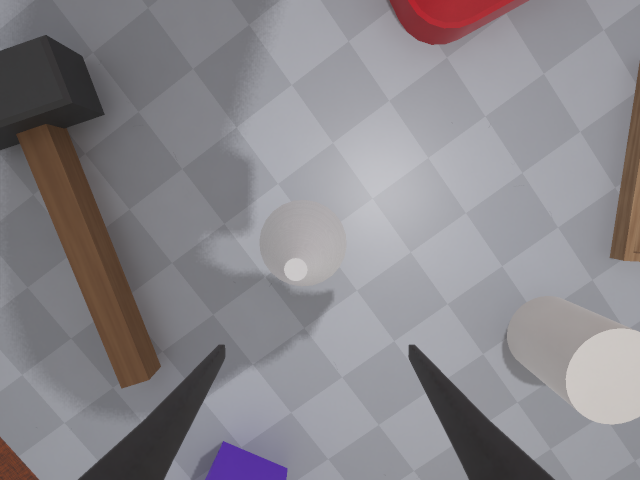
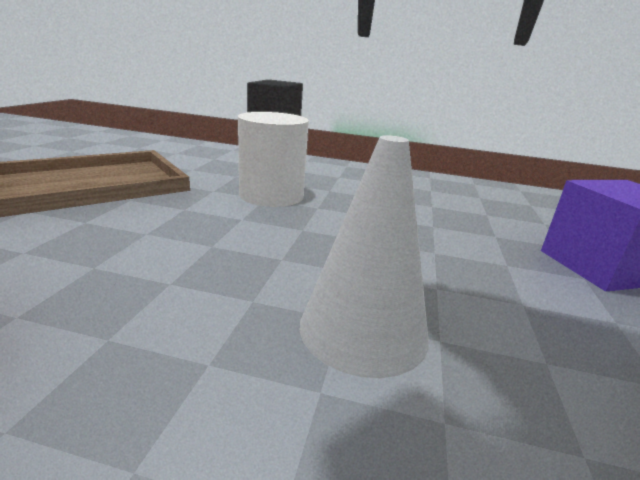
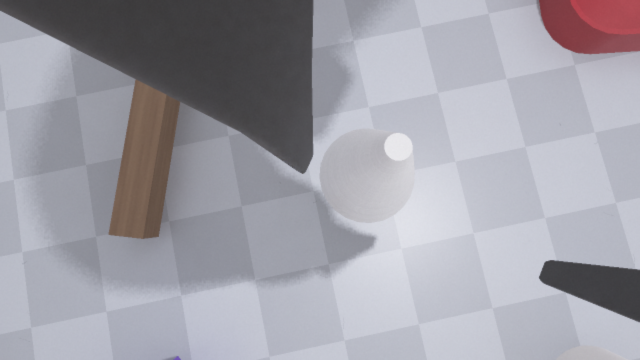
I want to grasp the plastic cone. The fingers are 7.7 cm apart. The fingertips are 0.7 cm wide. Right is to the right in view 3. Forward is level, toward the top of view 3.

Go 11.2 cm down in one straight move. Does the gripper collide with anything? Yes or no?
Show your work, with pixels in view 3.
Path of the gripper's tip: [423, 216] to [370, 216]
Height above the table: 13.7 cm to 2.5 cm
Nothing is in the way.
Answer: No
